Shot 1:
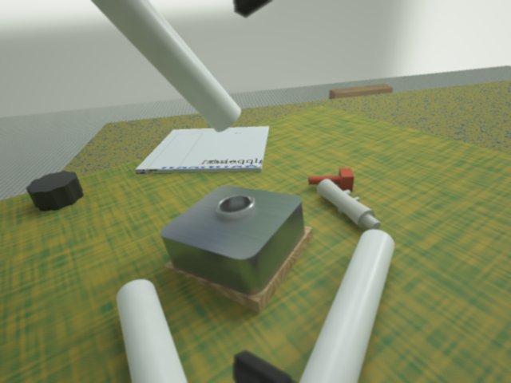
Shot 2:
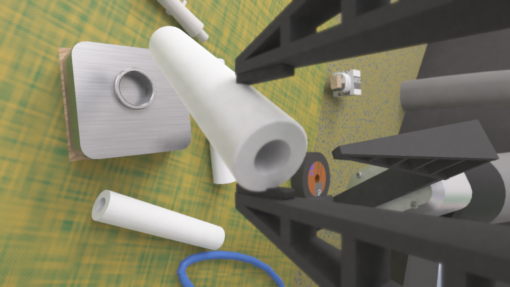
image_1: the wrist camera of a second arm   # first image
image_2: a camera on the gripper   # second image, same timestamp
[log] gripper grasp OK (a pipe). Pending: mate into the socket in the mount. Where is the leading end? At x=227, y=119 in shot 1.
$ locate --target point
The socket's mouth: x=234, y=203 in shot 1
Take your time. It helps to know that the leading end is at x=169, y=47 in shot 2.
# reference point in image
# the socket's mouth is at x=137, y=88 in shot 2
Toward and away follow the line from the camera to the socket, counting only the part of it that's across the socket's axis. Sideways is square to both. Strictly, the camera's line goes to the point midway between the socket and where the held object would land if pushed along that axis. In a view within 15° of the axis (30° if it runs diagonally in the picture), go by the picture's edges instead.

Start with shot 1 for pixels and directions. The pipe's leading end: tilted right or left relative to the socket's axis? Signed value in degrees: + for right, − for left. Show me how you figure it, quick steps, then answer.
Leading end at x=227, y=119
50 mm back along its center line: x=155, y=38
If it were straight, that would be at x=204, y=12
The difference has a component of 53.4 px left
At about 2.26 px/mm, that's 53.4 / 2.26 = 23.6 mm
Its rear end leans asin(23.6 / 50) = 28° that way, so its leading end points right
So: +28

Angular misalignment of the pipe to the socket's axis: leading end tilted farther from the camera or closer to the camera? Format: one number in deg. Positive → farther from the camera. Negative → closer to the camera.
+13

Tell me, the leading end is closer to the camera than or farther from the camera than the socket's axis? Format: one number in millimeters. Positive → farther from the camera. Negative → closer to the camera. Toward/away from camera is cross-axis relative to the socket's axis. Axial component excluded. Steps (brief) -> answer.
Shot 1: leading end at x=227, y=119, socket at x=234, y=203
Shot 2: leading end at x=169, y=47, socket at x=137, y=88
Let g be the gap along the axis, d the offset away from shot 1's camera, and s the offset to the right in shot 1
s ≈ 6.3 mm
In shot 1 it looks 43.8 mm out along the axis: 0.88 g + 0.47 d - 0.01 s = 43.8
In shot 2 it looks -11.8 mm across the axis (down is positive): -0.93 d - 0.37 s = -11.8
Solving: g = 44.4 mm, d = 10.2 mm
So: +10.2
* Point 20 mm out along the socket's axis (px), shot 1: x=227, y=171
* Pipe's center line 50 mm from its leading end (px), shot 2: x=206, y=86
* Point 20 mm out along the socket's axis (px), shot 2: x=152, y=83
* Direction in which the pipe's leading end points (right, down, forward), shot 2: [-0.44, -0.47, 0.76]
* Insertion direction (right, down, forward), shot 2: [-0.67, 0.00, 0.74]
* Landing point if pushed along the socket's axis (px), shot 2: x=131, y=66
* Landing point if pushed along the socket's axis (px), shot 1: x=243, y=192
